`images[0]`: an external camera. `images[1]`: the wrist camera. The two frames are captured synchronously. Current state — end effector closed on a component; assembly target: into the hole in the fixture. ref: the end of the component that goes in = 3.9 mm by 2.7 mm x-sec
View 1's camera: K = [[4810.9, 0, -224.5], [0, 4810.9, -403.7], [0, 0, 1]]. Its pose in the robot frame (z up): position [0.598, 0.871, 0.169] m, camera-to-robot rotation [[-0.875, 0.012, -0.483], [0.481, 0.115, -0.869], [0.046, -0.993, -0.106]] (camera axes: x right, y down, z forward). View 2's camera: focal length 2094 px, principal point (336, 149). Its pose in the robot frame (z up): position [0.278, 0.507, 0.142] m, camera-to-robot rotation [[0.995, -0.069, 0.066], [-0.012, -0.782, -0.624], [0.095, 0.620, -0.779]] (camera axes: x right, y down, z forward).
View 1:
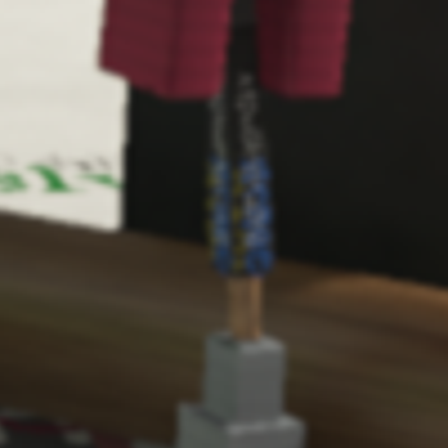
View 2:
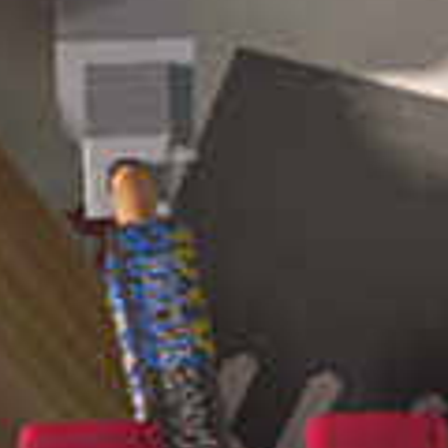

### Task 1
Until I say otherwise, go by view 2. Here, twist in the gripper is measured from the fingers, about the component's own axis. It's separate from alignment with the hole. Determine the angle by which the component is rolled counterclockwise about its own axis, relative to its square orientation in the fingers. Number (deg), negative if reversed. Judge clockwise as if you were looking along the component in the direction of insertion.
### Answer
-3
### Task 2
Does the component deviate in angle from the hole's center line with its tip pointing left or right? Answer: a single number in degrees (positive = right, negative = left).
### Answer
-7
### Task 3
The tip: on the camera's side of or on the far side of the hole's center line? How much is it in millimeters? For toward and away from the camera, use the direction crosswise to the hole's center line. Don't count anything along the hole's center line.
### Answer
0.0 mm
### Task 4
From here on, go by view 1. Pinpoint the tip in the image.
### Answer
(245, 336)
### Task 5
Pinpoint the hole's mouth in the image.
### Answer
(246, 338)
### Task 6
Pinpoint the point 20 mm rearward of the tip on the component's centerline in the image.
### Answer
(238, 174)
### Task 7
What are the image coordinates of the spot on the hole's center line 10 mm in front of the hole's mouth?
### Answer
(250, 256)
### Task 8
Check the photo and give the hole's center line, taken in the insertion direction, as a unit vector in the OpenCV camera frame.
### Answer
[-0.05, 0.99, 0.11]
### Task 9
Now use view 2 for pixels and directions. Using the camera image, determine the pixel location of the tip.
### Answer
(130, 183)
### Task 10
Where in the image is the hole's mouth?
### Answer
(129, 180)
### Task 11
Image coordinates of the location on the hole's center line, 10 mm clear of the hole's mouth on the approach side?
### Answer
(131, 272)
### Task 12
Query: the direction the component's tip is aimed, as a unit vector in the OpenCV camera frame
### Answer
[-0.21, -0.61, 0.77]
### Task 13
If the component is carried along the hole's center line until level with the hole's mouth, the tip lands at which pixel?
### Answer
(130, 180)
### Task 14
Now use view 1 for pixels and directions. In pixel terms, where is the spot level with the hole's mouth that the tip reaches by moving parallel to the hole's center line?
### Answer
(245, 338)
